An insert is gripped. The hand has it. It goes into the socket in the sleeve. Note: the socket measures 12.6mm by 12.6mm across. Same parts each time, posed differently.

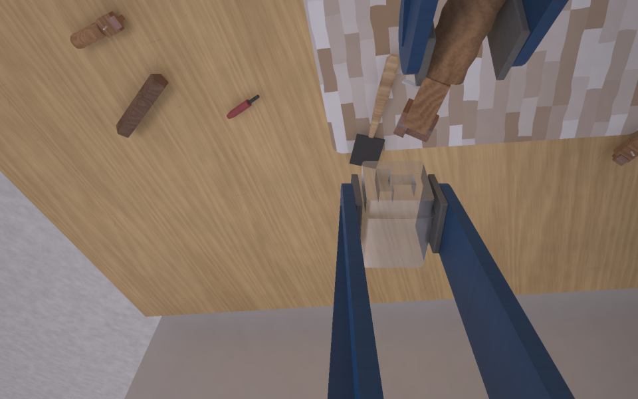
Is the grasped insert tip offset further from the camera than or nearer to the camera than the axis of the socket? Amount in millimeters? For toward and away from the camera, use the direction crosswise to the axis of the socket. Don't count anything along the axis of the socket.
8 mm further
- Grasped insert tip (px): [411, 133]

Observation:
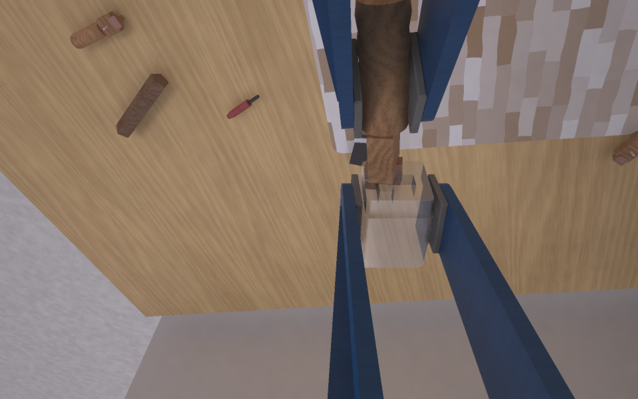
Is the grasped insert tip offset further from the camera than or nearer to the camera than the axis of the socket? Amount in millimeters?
2 mm nearer
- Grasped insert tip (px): [384, 180]

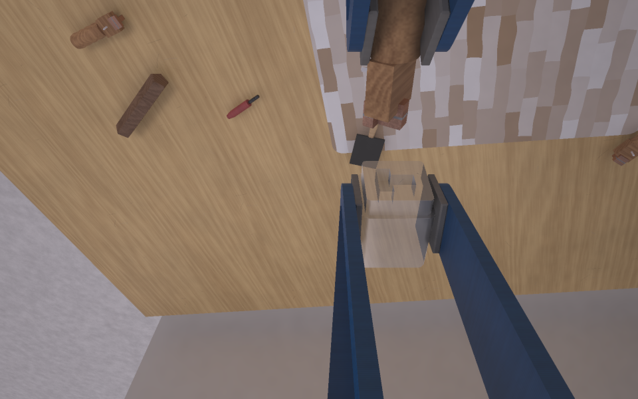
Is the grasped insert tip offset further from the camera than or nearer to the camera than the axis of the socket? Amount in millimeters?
1 mm further
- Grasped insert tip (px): [386, 122]

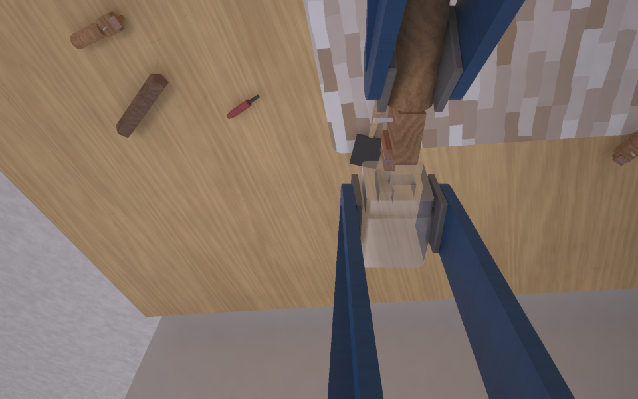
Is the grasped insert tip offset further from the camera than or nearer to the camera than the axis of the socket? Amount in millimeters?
0 mm
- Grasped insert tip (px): [399, 161]

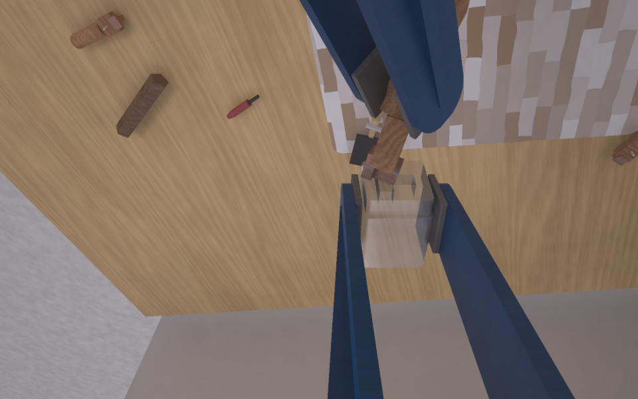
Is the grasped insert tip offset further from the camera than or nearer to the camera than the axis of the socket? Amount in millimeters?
3 mm nearer
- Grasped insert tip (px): [378, 177]

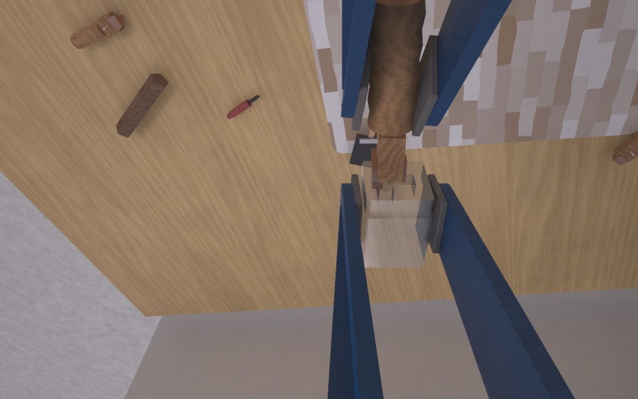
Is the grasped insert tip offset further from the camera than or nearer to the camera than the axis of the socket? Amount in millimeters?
1 mm nearer
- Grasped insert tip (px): [388, 178]

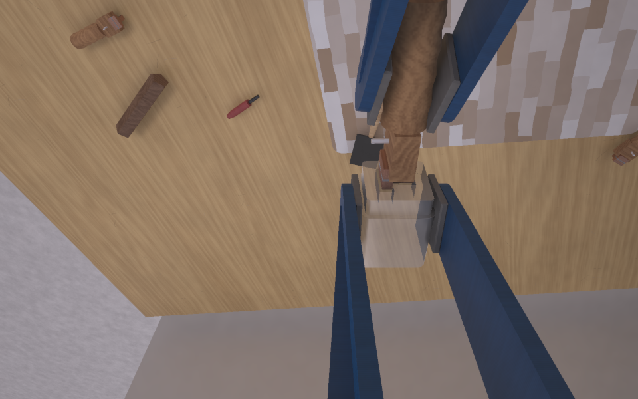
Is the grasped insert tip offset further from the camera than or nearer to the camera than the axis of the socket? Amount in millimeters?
0 mm
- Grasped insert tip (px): [396, 179]
